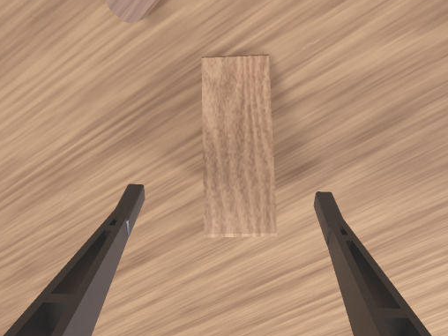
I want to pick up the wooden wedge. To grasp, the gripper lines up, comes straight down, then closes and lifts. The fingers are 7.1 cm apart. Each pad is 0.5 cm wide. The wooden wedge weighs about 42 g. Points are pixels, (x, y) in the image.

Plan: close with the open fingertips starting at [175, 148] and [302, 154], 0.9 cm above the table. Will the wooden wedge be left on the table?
No.
